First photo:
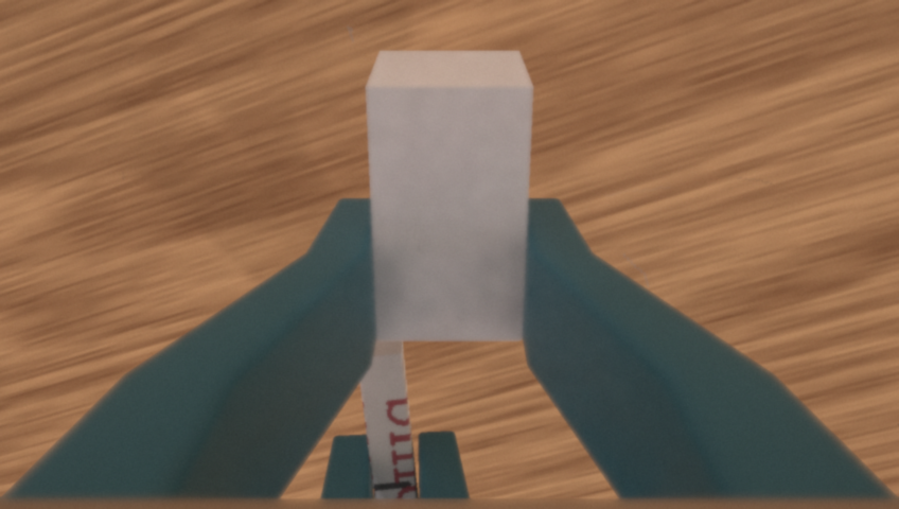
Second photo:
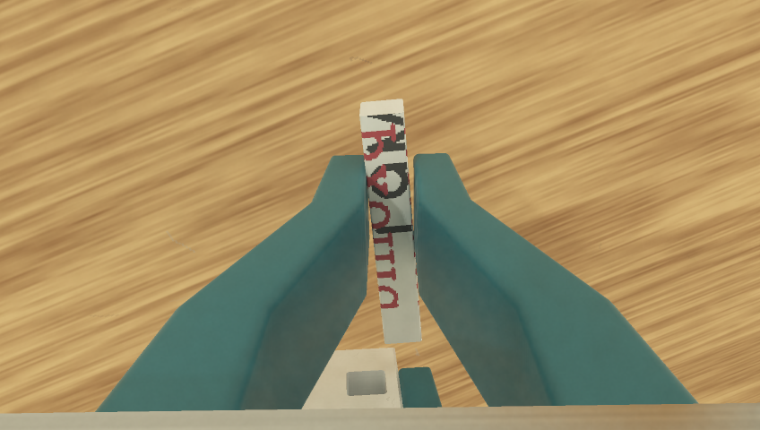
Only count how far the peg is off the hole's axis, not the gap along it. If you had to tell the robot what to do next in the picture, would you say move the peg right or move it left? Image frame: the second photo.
I'd say move it left.
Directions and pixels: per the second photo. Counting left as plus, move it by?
9.7 mm
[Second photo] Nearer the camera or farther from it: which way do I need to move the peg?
Nearer the camera.
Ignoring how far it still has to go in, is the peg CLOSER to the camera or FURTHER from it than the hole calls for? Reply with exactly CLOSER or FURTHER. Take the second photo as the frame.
FURTHER
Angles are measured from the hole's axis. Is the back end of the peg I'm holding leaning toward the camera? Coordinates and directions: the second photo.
Yes.
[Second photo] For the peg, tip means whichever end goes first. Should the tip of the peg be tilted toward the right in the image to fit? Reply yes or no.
no
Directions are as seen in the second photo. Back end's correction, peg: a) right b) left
a
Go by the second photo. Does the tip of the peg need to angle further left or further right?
Further left
